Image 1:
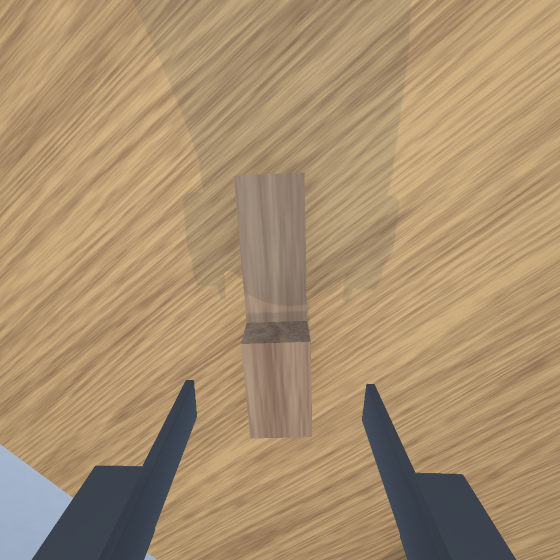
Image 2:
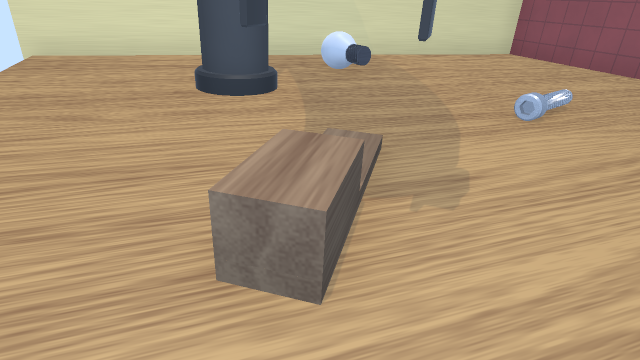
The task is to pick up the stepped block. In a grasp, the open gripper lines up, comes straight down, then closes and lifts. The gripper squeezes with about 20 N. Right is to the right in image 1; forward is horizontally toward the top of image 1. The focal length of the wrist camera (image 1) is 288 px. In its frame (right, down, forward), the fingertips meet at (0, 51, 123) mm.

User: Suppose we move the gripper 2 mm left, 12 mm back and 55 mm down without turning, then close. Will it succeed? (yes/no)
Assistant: yes

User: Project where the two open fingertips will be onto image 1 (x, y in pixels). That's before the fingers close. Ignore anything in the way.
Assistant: (220, 352) and (334, 355)
